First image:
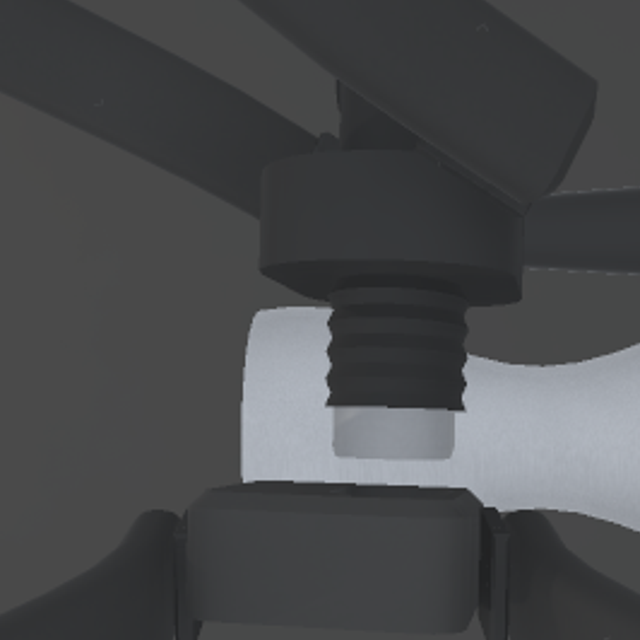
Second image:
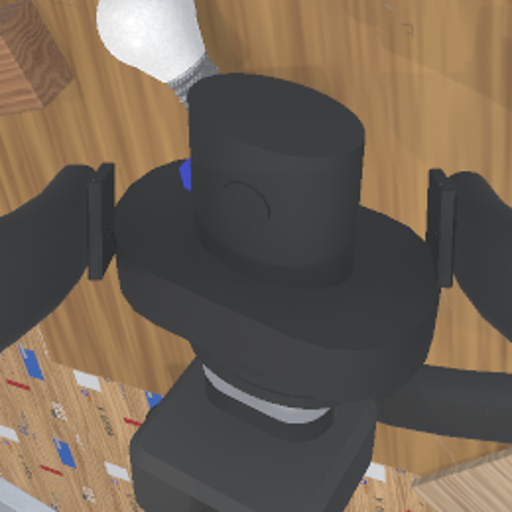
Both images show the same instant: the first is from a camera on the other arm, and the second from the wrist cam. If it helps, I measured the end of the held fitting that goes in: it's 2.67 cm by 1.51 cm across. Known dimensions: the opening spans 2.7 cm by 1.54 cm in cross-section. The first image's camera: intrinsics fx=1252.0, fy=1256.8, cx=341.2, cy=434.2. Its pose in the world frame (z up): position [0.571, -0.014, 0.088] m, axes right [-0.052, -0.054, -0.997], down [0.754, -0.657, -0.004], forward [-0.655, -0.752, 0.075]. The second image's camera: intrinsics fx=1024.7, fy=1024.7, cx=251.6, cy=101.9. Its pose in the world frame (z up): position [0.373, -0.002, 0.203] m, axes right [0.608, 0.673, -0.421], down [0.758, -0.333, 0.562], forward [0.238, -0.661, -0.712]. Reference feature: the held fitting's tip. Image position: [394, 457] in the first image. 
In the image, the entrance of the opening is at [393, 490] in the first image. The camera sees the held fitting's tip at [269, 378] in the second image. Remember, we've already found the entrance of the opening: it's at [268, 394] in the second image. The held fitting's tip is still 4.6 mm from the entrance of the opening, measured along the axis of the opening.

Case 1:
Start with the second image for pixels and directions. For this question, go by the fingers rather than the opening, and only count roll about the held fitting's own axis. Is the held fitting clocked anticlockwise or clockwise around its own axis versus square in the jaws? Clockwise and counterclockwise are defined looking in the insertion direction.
clockwise
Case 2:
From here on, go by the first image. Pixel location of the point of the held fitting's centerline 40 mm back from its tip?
[403, 162]
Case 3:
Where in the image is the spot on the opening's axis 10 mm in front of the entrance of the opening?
[395, 417]
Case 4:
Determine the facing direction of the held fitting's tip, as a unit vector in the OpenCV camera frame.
[-0.03, 1.00, 0.01]
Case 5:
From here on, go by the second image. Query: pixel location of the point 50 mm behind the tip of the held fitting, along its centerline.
[273, 176]
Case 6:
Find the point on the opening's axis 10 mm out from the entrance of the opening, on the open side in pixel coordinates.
[269, 359]
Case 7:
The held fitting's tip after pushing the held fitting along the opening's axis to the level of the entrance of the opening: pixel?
[268, 393]
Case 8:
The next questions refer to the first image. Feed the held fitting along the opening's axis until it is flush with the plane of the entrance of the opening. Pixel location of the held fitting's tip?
[393, 490]
